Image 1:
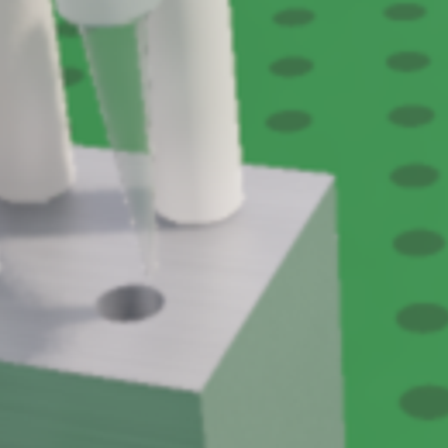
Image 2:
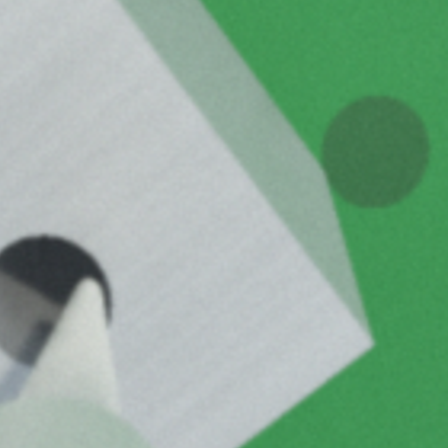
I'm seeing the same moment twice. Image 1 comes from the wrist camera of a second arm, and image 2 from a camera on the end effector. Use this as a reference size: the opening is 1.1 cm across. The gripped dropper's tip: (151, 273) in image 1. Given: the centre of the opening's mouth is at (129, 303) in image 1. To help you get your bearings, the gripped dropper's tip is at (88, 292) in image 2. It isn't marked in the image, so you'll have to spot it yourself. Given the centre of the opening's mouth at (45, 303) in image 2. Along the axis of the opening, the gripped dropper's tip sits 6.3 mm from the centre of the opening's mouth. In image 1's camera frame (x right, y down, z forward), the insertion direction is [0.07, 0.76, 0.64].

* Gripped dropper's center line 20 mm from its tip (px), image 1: (133, 156)
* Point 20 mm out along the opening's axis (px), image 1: (115, 188)
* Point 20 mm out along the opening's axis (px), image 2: (28, 377)
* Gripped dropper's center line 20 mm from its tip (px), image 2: (74, 379)
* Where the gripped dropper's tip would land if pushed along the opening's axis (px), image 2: (91, 272)
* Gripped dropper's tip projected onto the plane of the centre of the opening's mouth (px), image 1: (155, 308)
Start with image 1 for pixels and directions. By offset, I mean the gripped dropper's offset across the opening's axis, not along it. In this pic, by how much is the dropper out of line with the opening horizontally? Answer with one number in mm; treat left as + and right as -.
-4 mm
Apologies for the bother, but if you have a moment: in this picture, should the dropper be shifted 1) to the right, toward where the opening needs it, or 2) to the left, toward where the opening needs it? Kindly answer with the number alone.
2
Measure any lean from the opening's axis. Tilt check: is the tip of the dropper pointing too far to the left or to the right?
right
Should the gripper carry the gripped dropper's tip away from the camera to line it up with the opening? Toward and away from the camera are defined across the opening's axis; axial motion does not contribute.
Yes
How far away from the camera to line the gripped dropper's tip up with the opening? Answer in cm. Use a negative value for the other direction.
+0.2
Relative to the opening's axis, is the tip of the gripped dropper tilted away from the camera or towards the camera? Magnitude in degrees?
1° away
